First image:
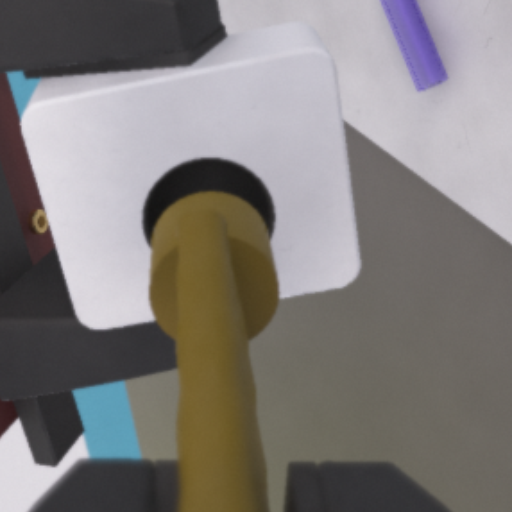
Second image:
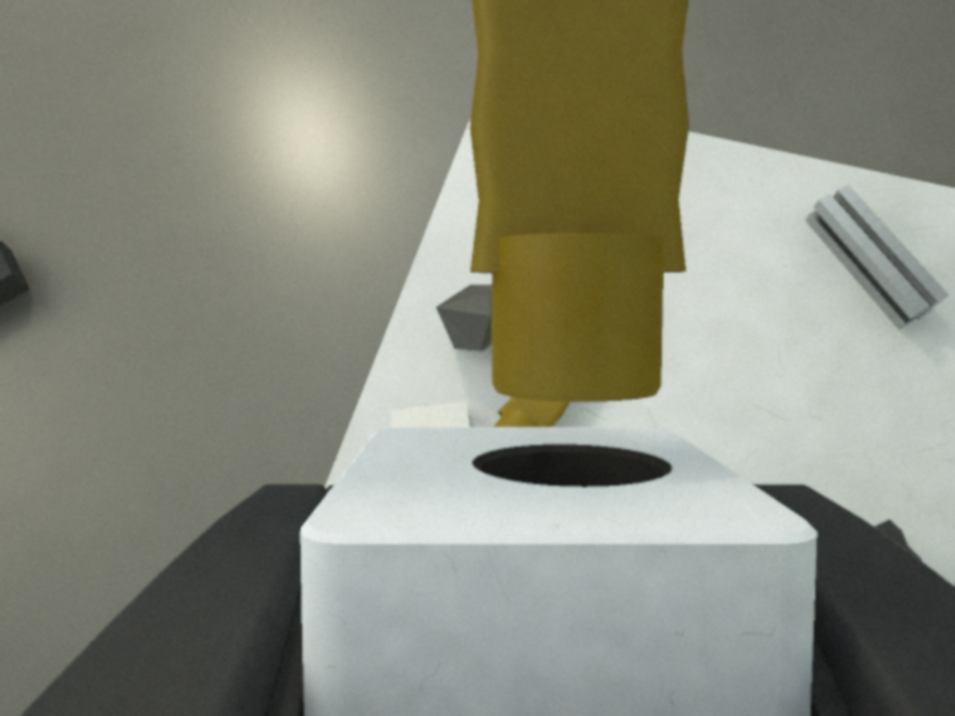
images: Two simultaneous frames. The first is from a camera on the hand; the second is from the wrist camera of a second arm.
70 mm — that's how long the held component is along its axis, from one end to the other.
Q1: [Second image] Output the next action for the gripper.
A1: It's lined up and straight, so guide it straight in.
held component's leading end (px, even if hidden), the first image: (210, 244)
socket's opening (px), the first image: (208, 220)
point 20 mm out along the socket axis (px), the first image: (213, 287)
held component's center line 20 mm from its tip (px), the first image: (215, 319)
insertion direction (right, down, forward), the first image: [0.00, -0.47, 0.88]
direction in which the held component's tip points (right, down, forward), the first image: [0.00, -0.47, 0.88]
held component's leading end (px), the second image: (575, 391)
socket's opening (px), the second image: (570, 462)
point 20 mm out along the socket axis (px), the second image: (572, 252)
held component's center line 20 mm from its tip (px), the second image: (577, 176)
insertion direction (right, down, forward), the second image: [0.00, 1.00, 0.08]
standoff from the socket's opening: 0.7 cm
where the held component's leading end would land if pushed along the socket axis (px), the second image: (574, 462)
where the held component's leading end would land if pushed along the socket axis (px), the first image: (208, 223)
